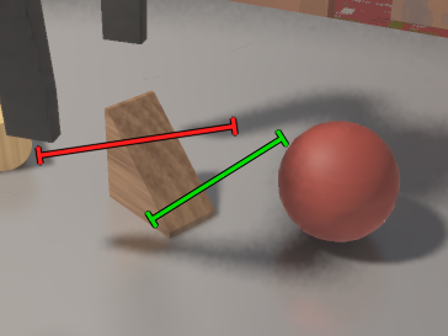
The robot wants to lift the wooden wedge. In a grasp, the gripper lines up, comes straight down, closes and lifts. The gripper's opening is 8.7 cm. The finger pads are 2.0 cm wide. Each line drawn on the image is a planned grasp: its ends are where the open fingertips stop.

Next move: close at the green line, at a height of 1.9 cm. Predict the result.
A finger catches its edge, and pushes it aside.
